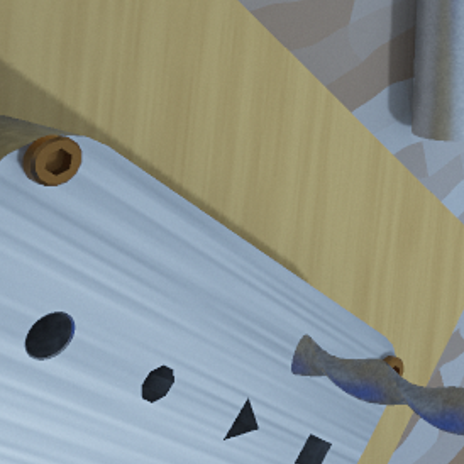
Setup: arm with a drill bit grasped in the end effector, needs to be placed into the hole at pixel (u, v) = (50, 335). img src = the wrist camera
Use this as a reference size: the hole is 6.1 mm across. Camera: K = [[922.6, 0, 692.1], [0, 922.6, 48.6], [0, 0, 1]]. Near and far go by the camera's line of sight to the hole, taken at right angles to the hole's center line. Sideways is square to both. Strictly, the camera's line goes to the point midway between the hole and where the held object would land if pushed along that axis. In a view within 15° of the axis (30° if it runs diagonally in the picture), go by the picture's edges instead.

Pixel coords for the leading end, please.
[300, 354]

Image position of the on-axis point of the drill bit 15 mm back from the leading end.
[393, 387]

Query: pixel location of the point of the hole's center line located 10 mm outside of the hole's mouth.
[97, 355]

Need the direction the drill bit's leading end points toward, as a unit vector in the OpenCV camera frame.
[-0.91, -0.13, 0.40]

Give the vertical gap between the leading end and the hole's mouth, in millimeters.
40

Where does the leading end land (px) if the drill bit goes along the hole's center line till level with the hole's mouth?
[96, 281]

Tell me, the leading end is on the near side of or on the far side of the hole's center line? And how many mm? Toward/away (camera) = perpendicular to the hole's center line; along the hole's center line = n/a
1 mm to the far side

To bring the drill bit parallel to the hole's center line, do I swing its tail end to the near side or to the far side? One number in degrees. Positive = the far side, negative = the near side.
0
